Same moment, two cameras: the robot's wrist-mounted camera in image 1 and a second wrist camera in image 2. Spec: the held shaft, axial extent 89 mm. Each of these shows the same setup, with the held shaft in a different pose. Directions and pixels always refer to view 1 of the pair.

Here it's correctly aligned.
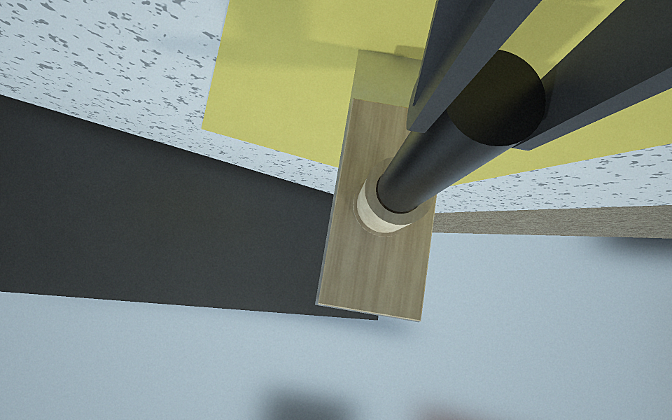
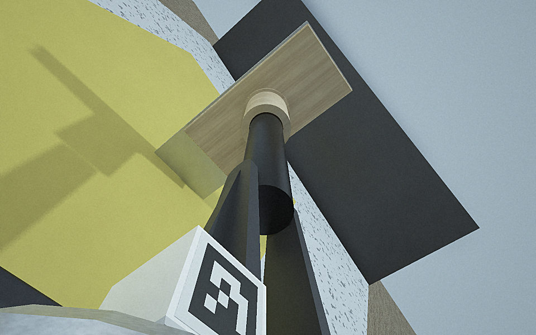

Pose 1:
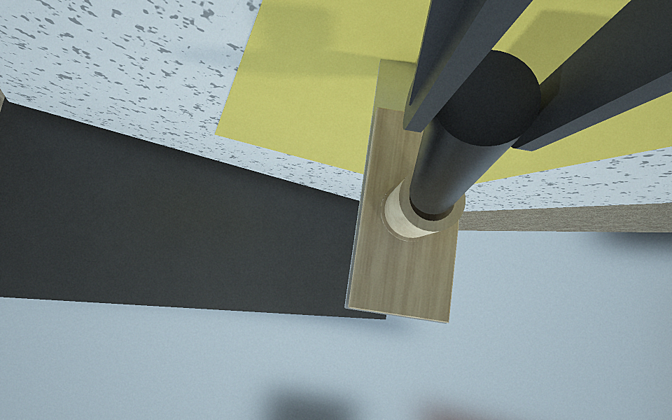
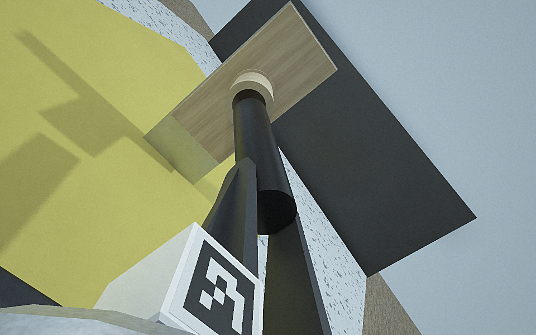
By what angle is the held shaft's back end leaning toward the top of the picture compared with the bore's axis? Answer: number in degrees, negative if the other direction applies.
1

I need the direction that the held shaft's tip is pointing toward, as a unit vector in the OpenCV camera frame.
[0.15, 0.16, 0.98]
